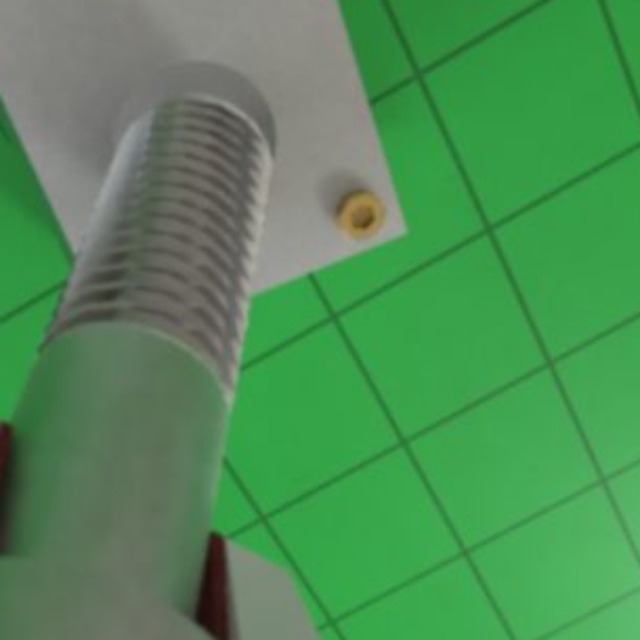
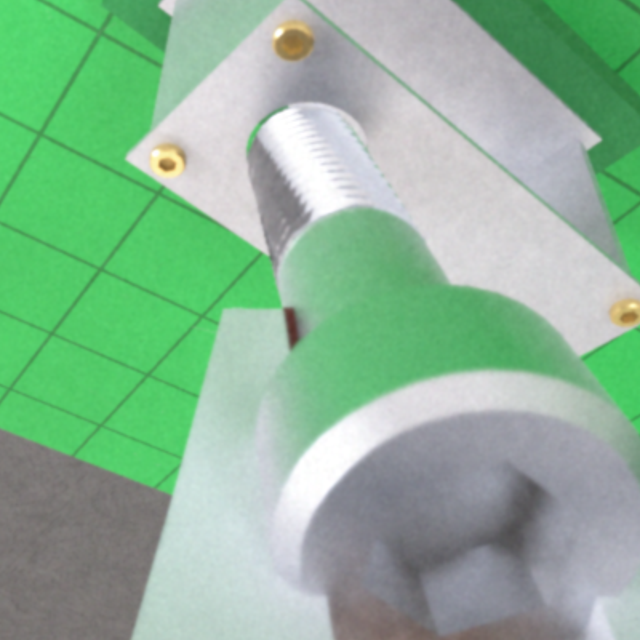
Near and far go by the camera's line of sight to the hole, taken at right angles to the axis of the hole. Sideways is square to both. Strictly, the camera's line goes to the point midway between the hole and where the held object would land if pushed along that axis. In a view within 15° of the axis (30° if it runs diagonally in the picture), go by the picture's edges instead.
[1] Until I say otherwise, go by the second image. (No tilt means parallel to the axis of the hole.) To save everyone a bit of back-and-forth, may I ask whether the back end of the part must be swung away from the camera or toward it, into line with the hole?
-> Away

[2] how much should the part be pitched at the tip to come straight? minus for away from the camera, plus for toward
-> +18°

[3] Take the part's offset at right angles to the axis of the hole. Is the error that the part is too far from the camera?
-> No

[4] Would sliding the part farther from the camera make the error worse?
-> No

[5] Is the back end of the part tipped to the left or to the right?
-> right

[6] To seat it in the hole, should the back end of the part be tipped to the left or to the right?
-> left
